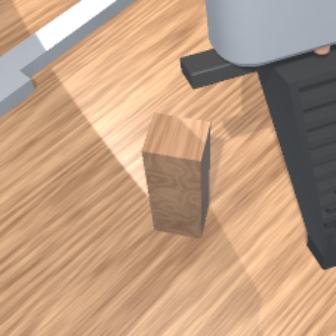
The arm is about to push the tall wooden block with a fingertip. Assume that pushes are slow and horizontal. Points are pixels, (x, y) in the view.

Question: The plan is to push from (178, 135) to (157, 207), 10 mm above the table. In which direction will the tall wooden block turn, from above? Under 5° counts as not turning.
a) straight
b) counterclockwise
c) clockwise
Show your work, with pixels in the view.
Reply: In the view, it goes mostly down.
The center of mass is at (179, 181). Projected to the push's height, it's at (181, 208).
The push's line passes left of the center of mass.
Pushing down, left of the center of mass, turns it counterclockwise.
Answer: b
